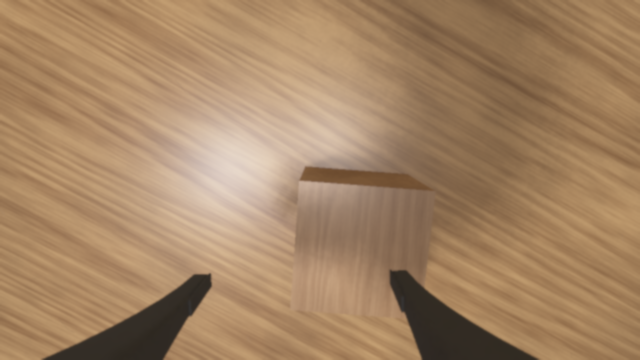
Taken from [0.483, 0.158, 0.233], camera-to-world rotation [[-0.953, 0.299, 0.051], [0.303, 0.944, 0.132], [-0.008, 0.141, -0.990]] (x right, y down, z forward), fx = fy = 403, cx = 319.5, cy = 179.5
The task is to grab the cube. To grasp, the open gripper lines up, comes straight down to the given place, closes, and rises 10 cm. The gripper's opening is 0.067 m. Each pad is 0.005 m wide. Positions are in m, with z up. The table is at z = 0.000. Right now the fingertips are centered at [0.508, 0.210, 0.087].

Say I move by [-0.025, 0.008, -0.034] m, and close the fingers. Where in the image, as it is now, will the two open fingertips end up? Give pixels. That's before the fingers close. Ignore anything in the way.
[288, 250] and [434, 247]

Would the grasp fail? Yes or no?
No

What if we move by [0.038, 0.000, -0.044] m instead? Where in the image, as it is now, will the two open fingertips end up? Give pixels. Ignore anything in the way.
[163, 267] and [299, 264]

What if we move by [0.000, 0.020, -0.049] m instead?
[252, 278] and [384, 276]

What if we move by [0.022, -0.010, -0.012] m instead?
[161, 261] and [325, 258]

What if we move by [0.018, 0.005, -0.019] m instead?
[188, 284] and [345, 281]

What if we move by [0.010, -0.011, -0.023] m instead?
[197, 242] and [352, 239]

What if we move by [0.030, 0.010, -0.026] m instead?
[172, 296] and [322, 293]

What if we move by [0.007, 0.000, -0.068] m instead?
[234, 235] and [356, 232]

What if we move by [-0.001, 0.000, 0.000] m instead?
[213, 279] and [390, 275]
